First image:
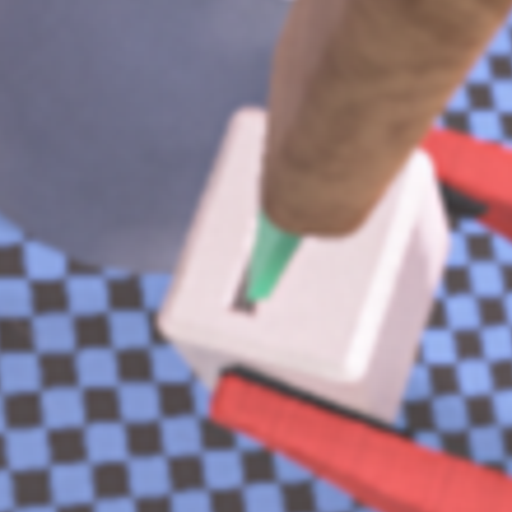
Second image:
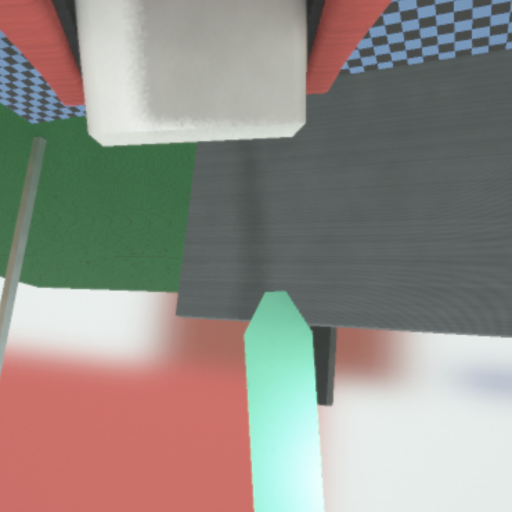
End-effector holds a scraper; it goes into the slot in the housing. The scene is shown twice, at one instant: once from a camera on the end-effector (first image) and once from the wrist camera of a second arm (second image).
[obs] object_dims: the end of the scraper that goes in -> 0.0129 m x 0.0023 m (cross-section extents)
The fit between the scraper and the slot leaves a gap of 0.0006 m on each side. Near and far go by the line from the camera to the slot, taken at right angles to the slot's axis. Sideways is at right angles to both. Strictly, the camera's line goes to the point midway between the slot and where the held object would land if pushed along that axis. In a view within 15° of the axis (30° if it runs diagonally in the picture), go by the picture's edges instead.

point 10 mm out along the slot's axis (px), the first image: (242, 238)
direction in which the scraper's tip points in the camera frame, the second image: [-0.05, -1.00, 0.05]
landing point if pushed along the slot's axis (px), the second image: (274, 135)
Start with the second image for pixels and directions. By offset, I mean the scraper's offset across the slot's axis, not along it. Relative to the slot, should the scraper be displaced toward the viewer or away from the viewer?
Away from the viewer
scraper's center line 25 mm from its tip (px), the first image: (283, 207)
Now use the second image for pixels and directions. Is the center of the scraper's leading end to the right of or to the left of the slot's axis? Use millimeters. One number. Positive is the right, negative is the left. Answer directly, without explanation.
+9.3
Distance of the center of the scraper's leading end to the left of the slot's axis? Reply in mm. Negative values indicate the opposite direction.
-9.3
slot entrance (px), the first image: (256, 263)
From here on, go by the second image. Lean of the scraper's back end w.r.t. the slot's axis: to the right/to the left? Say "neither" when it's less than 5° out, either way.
neither
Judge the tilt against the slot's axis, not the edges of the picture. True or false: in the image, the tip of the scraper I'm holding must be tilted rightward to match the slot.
True
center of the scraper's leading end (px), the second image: (275, 291)
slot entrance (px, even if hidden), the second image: (224, 135)
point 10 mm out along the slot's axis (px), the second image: (225, 186)
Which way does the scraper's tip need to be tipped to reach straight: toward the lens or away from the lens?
Toward the lens, by 19°.
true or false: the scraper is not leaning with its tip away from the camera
false
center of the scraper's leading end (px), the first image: (255, 262)
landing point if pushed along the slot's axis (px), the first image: (296, 336)
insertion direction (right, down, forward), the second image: [-0.05, -0.96, -0.28]
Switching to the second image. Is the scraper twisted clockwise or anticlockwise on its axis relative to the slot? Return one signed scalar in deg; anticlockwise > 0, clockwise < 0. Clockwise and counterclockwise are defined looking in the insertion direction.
+12
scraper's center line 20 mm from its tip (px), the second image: (281, 395)
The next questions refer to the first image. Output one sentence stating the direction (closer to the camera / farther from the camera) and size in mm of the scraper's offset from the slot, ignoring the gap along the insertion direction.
The scraper is 12.2 mm closer to the camera.
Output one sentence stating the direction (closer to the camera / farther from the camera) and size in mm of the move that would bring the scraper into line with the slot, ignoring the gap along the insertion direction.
Move it 12.2 mm farther from the camera.
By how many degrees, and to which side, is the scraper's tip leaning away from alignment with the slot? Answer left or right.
13 degrees, left
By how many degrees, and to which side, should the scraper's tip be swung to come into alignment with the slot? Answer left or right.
13 degrees, right
